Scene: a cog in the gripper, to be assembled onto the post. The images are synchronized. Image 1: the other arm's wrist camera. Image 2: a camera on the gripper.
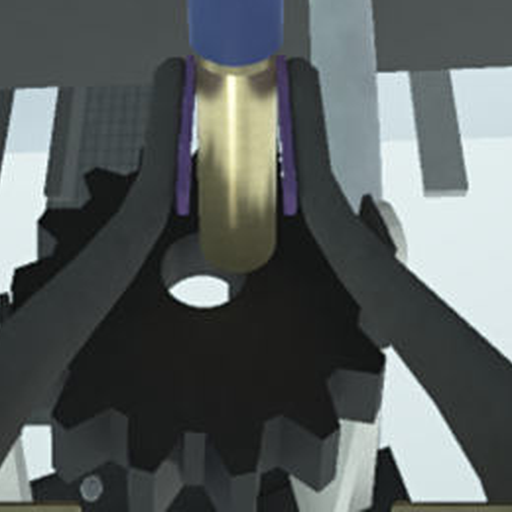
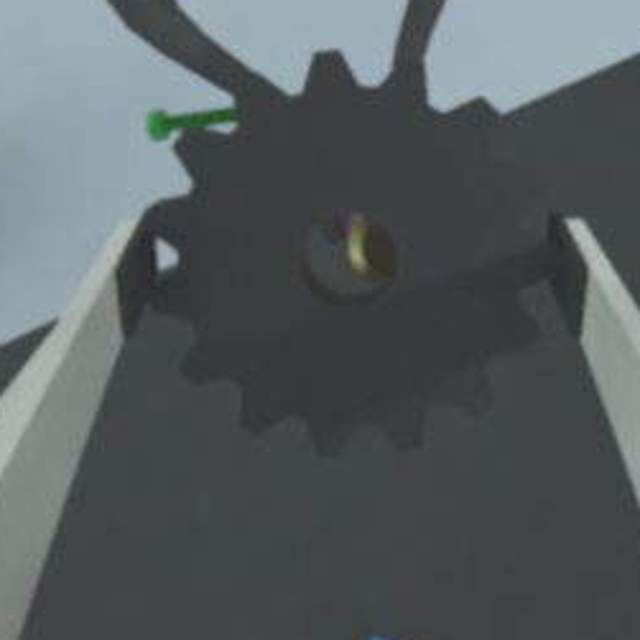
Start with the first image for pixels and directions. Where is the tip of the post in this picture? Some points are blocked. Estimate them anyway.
[237, 248]
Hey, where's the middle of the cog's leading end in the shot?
[204, 267]
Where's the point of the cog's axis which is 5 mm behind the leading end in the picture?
[203, 294]
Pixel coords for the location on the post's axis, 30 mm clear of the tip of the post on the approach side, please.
[239, 396]
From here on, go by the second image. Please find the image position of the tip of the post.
[389, 248]
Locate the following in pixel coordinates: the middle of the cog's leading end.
[351, 250]
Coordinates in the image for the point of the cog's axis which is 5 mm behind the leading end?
[349, 256]
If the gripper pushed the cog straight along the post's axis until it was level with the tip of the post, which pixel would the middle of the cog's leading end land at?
[351, 247]
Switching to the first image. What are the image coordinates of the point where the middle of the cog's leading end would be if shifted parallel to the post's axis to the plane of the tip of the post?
[204, 258]
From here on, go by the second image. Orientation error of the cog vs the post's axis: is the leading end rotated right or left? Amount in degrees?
right, 3°
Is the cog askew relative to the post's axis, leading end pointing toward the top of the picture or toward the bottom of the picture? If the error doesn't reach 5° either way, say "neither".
neither
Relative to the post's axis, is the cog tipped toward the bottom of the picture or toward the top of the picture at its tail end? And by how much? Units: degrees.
0°
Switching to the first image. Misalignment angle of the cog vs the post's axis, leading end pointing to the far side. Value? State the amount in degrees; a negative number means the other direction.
1
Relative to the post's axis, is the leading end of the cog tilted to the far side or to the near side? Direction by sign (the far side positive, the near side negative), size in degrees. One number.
1
